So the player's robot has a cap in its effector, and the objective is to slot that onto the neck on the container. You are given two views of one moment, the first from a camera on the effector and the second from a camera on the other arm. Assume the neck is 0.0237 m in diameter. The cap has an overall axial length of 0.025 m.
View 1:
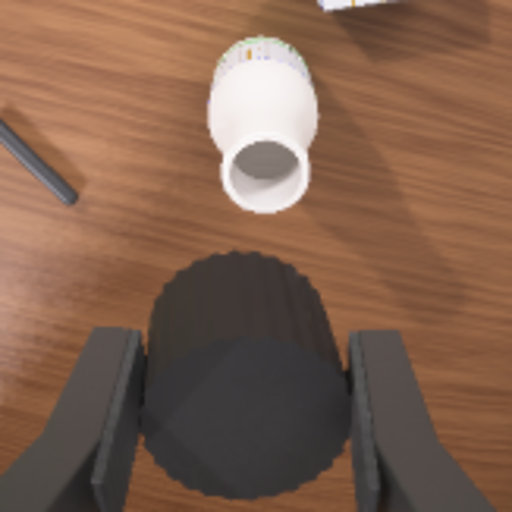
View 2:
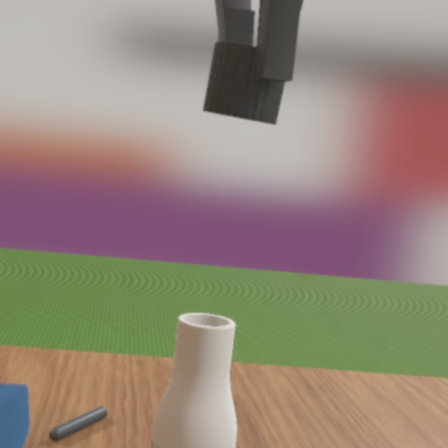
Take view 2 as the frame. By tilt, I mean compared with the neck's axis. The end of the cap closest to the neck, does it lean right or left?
It leans left.
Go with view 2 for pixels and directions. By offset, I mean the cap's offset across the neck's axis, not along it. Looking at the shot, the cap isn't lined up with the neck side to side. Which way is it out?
Right
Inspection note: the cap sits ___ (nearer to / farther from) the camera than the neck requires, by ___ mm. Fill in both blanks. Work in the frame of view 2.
Farther from, 8 mm
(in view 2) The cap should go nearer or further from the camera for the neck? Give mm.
Nearer, 8 mm.
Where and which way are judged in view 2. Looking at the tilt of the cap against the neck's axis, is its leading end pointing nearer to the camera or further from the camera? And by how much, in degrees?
1.8° further
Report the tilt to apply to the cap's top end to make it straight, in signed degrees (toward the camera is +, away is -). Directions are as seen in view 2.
-1.8°
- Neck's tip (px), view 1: (265, 174)
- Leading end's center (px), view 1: (238, 330)
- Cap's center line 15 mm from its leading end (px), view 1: (243, 382)
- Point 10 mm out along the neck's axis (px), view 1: (266, 189)
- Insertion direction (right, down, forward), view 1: [-0.04, -0.33, 0.94]
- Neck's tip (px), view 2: (206, 320)
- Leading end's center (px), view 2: (239, 118)
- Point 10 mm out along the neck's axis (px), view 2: (209, 296)
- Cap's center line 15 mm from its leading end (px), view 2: (247, 77)
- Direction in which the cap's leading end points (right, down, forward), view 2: [-0.18, 0.94, 0.30]
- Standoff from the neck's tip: 80 mm
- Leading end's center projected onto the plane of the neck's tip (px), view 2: (216, 316)
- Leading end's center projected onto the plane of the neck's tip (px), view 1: (243, 151)
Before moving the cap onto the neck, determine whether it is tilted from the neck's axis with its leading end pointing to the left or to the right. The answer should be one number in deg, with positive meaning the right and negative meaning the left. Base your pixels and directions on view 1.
-3.6
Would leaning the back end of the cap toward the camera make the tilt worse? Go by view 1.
Yes
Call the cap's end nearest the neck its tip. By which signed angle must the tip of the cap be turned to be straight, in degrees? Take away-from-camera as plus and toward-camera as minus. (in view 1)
-3.9°
